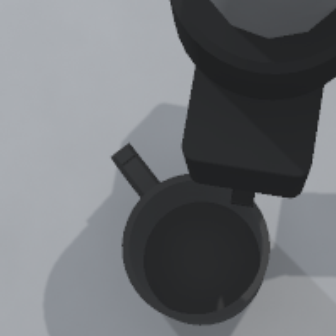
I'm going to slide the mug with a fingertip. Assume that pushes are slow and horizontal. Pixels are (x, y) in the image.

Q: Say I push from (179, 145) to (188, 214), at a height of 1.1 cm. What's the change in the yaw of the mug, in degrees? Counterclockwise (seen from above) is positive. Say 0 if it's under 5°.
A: 0
